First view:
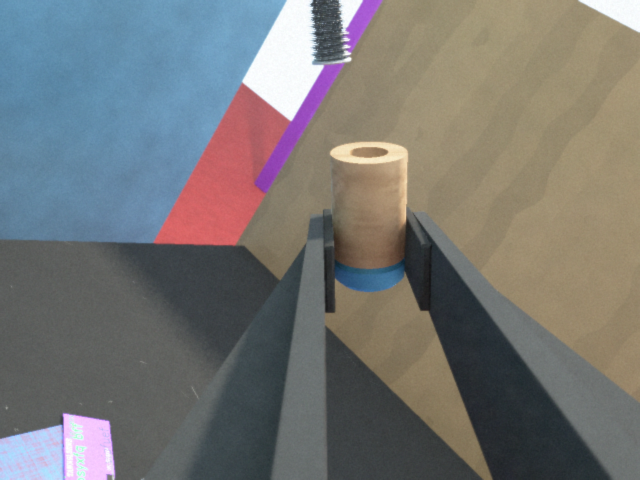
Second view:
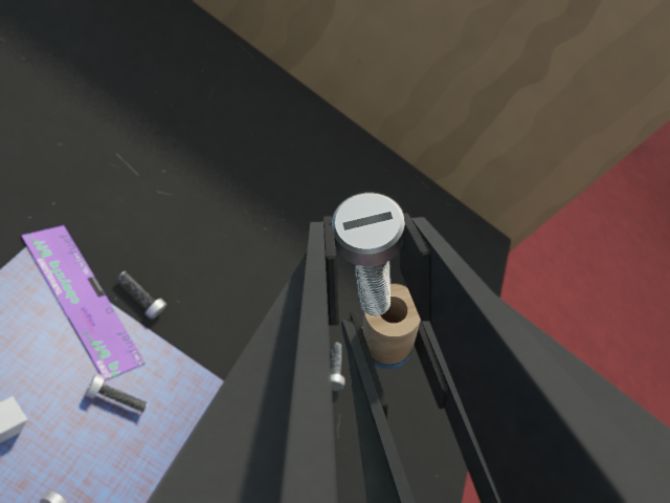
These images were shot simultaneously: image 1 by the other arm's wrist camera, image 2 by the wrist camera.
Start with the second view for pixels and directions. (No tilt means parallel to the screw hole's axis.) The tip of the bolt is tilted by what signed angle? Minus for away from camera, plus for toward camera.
+2°
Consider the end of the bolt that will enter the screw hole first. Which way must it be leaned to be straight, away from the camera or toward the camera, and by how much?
Away from the camera, 2°
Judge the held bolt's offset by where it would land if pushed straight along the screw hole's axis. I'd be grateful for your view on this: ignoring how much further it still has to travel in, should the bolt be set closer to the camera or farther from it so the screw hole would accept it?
farther
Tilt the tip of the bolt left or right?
Left
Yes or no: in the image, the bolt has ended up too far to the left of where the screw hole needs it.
Yes
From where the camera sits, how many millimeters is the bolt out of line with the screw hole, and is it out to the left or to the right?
5.0 mm, to the left
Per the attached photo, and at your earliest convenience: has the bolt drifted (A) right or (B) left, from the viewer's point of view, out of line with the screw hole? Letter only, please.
B
